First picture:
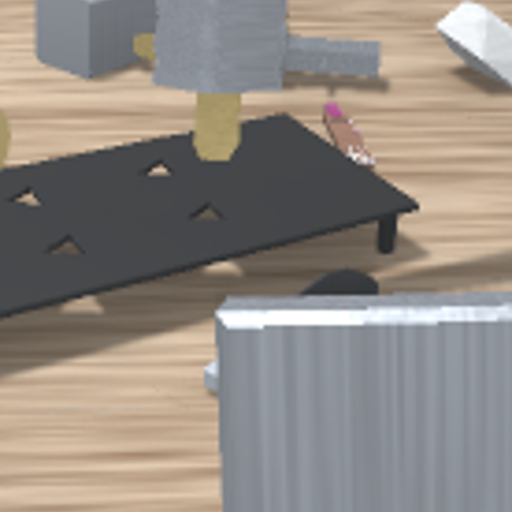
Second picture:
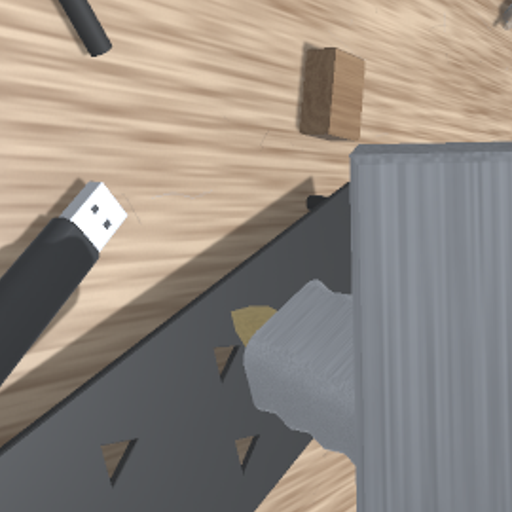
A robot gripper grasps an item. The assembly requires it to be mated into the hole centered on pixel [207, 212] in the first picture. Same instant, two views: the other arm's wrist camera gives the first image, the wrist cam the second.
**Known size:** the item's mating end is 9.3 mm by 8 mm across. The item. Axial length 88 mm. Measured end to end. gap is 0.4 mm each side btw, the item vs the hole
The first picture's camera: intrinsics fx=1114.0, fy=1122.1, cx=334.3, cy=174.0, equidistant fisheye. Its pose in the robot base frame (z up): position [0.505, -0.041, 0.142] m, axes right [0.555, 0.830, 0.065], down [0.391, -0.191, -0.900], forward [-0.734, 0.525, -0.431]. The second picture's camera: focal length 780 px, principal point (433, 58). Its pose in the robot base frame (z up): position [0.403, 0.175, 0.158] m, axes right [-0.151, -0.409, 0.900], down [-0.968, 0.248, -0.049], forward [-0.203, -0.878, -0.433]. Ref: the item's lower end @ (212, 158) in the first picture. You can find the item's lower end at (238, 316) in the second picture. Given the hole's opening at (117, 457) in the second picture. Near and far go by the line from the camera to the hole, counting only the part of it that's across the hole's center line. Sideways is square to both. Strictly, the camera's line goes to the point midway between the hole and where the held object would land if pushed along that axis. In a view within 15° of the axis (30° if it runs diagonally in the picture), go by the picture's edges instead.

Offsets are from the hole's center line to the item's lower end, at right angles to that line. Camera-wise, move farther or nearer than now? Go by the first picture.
Farther

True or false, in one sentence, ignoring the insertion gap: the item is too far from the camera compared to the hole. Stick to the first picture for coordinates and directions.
False, it is not too far from the camera.

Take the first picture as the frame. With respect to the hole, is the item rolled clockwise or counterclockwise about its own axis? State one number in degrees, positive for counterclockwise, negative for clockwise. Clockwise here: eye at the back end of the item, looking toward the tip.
11.6

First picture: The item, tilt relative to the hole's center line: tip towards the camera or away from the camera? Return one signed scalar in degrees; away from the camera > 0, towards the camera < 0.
-15.5

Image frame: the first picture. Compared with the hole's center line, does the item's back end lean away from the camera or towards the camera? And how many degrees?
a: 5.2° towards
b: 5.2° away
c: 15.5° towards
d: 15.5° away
d
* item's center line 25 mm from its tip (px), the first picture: (219, 36)
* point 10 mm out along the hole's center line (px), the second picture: (151, 465)
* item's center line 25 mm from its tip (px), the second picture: (327, 363)
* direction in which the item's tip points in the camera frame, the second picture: [-0.84, -0.20, 0.51]
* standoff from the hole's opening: 29.6 mm
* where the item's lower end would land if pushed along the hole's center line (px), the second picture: (137, 304)
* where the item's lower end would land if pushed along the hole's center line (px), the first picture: (210, 282)
